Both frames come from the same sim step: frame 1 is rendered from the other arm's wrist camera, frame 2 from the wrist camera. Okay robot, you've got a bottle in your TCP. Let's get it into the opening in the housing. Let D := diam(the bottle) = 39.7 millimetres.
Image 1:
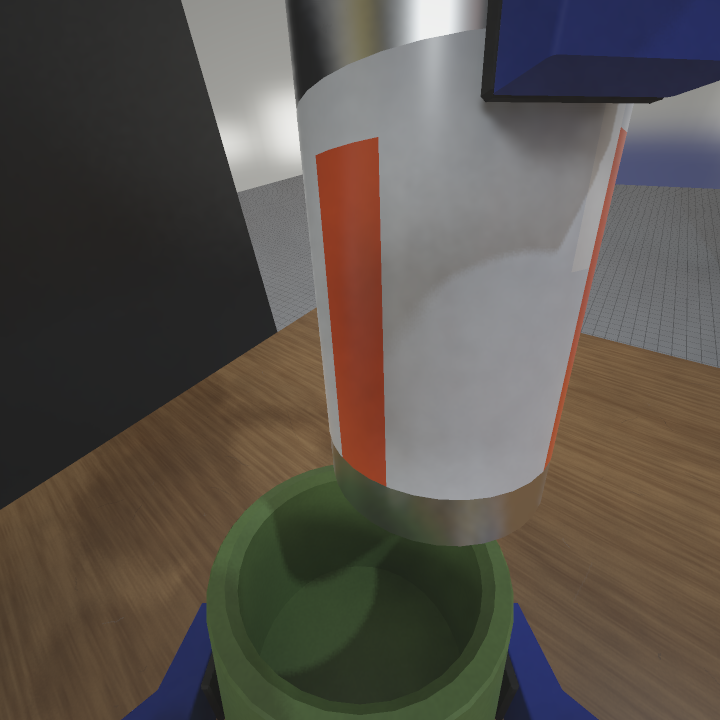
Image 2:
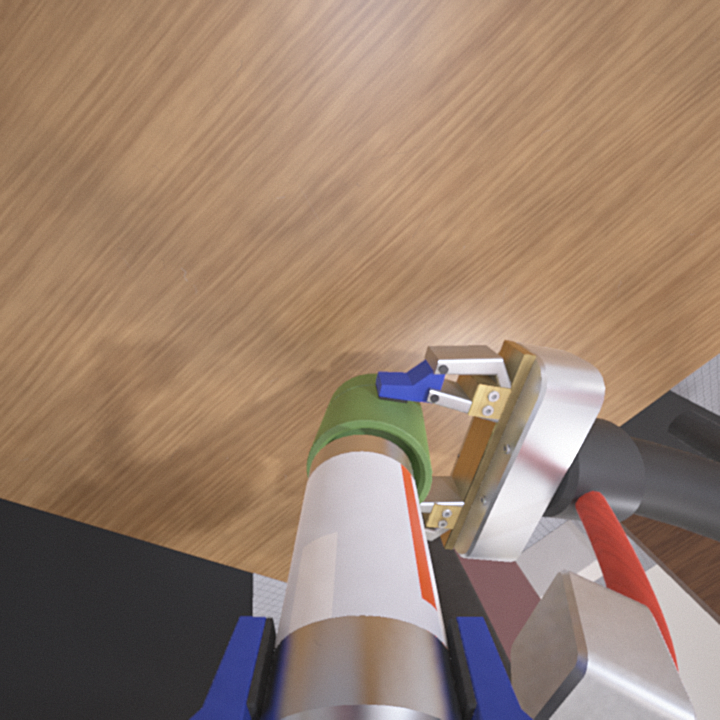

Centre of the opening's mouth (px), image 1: (359, 544)
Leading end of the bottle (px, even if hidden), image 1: (431, 462)
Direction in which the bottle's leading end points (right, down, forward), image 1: [0.05, 0.92, 0.39]
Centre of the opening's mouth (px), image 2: (368, 475)
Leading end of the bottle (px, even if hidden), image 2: (361, 472)
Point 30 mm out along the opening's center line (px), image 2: (361, 531)
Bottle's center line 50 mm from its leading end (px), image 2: (361, 620)
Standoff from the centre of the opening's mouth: 16.4 mm
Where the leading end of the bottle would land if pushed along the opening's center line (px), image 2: (364, 447)
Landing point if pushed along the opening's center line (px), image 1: (426, 527)
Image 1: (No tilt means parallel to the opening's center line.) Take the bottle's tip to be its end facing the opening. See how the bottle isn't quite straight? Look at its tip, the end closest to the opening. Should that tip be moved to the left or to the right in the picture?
Left
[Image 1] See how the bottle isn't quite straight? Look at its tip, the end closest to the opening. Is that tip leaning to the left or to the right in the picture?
Right
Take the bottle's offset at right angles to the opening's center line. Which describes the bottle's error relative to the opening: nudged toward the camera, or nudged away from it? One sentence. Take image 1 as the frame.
It's nudged away from the camera.
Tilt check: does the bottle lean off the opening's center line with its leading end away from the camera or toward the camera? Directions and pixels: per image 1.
Away
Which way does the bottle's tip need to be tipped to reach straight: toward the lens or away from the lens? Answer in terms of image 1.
Toward the lens, by 7°.
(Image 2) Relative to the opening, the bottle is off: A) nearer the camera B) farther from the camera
A
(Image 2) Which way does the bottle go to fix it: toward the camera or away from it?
Away from the camera, 15.0 mm.
